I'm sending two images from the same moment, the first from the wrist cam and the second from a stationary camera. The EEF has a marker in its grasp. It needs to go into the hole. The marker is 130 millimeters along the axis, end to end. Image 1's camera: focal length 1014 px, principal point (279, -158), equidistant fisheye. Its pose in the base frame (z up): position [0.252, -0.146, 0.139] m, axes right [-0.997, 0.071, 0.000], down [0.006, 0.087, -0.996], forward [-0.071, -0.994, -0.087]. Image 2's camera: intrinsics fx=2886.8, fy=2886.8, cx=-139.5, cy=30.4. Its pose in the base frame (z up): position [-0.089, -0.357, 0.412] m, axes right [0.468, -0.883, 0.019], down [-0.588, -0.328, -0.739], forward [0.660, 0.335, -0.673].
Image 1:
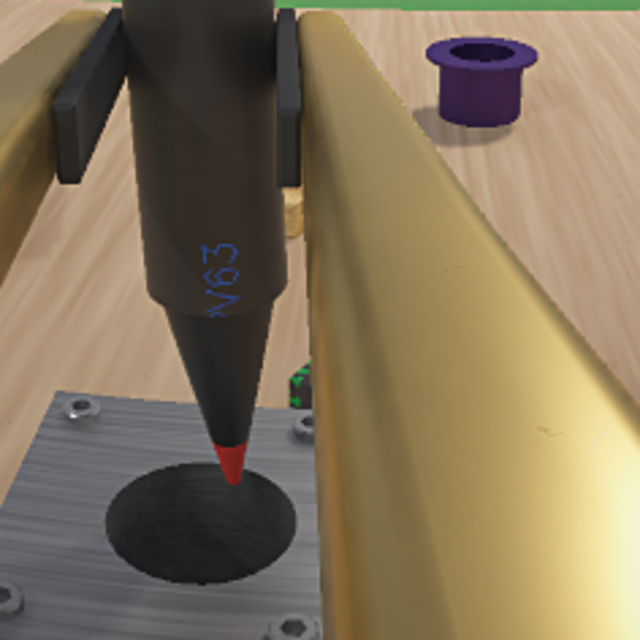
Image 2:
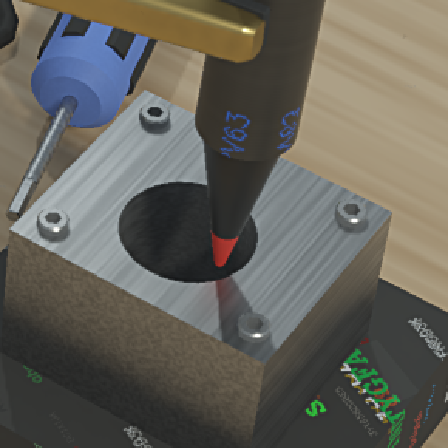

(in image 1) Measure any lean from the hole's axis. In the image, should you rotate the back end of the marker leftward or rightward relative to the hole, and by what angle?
Rightward, 2.4°

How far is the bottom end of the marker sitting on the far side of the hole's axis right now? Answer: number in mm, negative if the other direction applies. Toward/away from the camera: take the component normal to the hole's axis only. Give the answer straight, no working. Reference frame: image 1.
7.9

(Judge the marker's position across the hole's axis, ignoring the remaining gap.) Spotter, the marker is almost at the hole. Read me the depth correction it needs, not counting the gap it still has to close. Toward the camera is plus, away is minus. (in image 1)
+7.9 mm

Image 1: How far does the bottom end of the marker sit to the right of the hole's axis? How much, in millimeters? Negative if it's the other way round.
4.6

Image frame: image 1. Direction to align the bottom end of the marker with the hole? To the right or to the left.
Left

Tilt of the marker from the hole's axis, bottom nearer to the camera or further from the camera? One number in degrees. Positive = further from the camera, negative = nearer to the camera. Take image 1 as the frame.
-1.1
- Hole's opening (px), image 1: (200, 519)
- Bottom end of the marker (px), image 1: (233, 480)
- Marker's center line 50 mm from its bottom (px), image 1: (207, 153)
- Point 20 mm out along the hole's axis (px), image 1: (195, 404)
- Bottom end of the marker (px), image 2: (219, 262)
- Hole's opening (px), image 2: (187, 231)
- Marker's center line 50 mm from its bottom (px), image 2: (260, 47)
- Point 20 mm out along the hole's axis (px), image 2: (199, 151)
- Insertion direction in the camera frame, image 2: [-0.02, 0.74, 0.67]
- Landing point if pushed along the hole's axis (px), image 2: (219, 263)
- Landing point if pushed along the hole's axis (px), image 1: (233, 481)

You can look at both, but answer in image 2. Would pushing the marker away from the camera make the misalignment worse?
No

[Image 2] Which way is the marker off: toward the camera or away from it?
Toward the camera, 6.6 mm.
